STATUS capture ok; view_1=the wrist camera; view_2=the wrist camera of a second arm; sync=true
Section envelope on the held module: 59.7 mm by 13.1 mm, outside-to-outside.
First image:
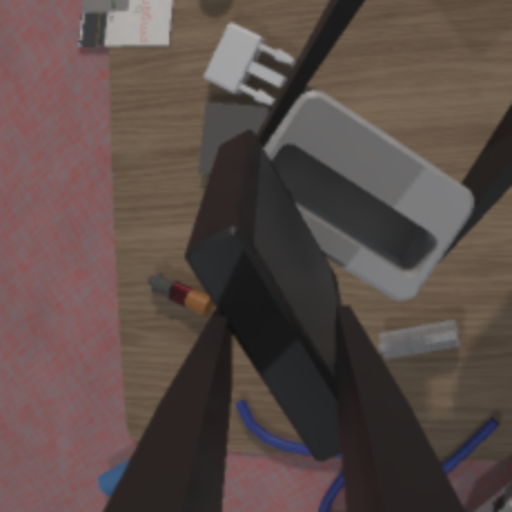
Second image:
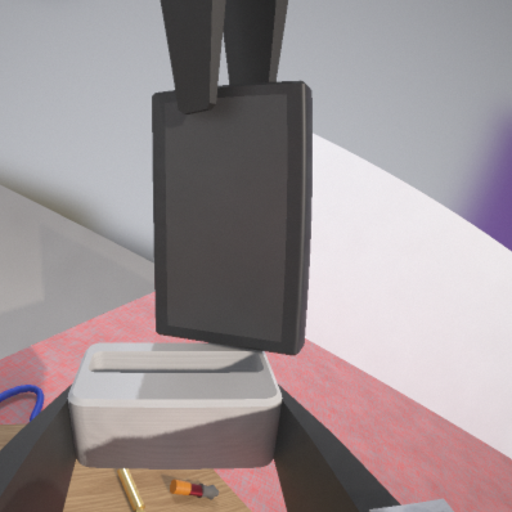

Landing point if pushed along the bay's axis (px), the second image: (227, 345)
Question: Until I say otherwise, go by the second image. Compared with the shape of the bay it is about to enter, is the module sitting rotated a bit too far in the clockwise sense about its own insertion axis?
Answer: Yes
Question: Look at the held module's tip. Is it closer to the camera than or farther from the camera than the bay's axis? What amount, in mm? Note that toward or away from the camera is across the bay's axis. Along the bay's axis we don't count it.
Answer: Farther, 14.7 mm
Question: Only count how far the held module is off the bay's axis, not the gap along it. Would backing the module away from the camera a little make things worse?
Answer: Yes
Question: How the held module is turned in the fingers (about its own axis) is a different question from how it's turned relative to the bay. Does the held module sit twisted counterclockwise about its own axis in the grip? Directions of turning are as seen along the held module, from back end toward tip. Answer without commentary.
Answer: Yes
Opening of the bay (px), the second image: (176, 361)
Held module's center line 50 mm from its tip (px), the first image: (279, 272)
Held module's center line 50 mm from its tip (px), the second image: (229, 212)
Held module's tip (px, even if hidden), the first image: (279, 214)
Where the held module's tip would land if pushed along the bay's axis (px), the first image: (278, 213)
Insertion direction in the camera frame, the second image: [0.00, 0.92, 0.39]
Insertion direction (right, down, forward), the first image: [-0.05, -0.18, 0.98]
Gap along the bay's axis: 2.2 mm
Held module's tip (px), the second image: (227, 340)
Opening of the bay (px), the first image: (352, 212)
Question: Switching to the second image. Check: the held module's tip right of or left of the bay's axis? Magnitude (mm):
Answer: Right, 19.4 mm
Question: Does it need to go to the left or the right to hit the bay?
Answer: left
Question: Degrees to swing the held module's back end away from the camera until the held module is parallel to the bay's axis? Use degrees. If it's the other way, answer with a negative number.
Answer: -6
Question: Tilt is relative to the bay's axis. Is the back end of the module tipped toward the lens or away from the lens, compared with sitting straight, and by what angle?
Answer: Away from the lens, 6°
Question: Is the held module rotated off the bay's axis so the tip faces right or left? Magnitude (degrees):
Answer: Right, 1 deg
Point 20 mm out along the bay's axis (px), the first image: (361, 226)
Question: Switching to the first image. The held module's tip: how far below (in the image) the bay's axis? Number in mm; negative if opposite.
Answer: 0.1
